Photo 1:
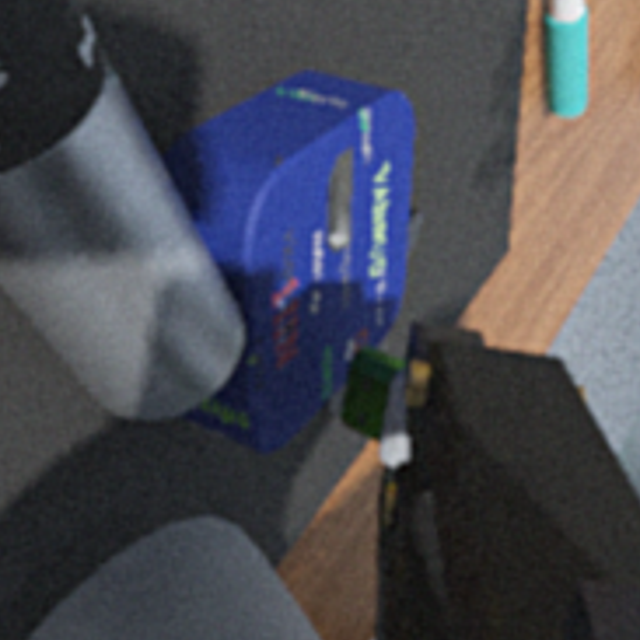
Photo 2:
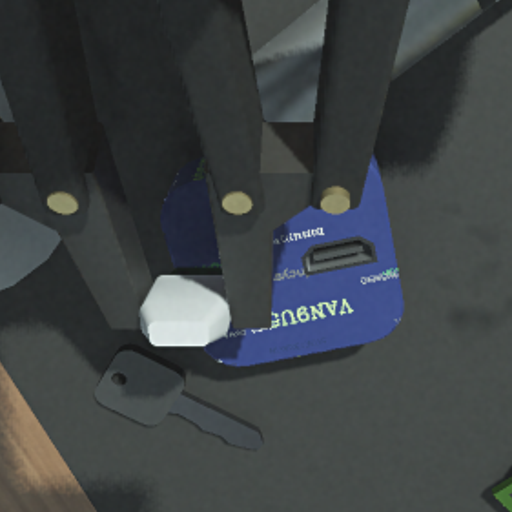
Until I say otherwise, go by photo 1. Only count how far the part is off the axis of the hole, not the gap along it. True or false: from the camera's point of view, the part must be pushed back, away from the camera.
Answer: False

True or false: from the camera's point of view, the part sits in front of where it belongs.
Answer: False

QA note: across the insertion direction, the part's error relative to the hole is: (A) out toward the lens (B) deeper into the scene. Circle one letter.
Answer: B

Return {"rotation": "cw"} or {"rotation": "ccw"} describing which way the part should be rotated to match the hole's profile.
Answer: {"rotation": "ccw"}

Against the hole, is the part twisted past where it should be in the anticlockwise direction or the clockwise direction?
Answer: clockwise

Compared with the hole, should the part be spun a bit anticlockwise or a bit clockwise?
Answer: anticlockwise

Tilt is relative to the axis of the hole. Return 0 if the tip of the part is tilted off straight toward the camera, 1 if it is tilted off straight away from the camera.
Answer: 1

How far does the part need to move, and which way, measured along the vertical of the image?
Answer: 25.9 mm toward the top
